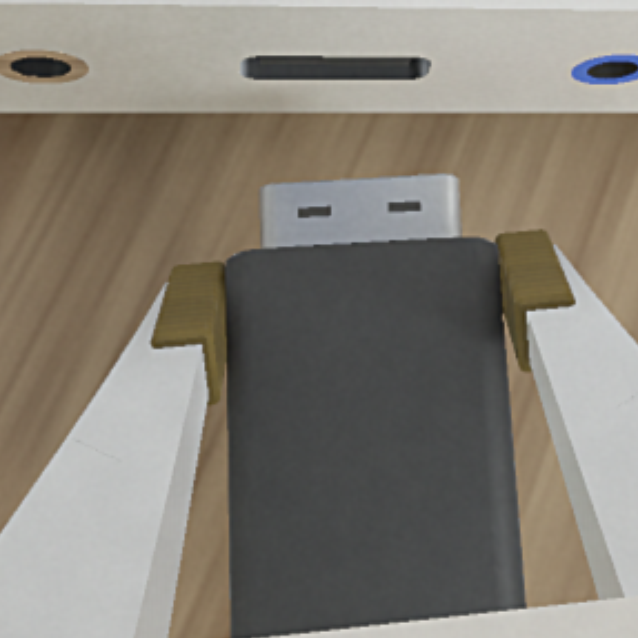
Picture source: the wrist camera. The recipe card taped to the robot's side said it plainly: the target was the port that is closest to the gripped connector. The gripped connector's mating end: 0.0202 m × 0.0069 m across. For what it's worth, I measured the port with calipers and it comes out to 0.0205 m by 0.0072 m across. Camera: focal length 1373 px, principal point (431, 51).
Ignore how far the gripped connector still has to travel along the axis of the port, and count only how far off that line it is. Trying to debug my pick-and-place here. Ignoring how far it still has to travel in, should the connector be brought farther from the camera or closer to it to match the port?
Farther

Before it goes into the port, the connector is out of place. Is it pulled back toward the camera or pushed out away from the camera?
Pulled back

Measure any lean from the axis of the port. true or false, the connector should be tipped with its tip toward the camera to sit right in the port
false

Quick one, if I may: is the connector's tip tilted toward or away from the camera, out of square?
Toward

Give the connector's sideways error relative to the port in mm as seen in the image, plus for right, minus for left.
+2.1 mm

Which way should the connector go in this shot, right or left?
It should go left.

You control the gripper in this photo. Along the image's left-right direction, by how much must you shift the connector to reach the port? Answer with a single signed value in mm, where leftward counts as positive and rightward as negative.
+2.1 mm
